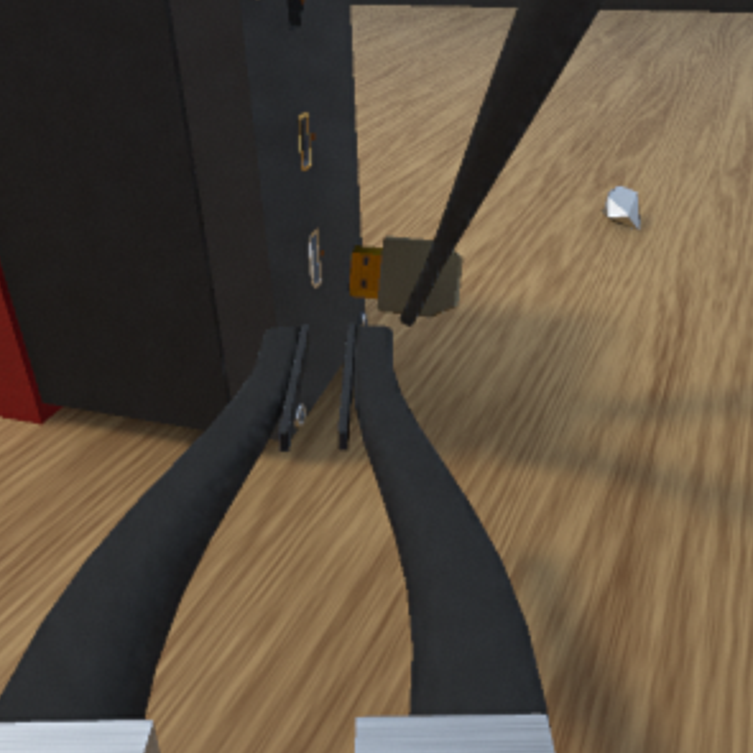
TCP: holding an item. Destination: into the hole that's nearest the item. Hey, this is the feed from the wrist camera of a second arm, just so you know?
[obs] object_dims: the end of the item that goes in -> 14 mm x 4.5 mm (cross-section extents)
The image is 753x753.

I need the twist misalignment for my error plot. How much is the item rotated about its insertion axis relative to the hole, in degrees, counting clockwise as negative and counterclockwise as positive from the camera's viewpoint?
-24.3°
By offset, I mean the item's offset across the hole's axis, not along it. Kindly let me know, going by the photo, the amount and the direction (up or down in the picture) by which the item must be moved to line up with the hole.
Up, 1.7 mm
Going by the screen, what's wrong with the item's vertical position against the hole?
It's low
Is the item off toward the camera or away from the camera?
toward the camera
